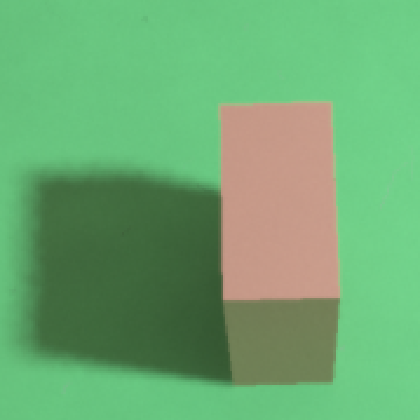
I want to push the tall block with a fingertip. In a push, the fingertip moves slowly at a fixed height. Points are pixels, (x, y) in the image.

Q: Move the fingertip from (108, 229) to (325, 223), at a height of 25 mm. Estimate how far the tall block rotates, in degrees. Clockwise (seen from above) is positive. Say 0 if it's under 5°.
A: 60
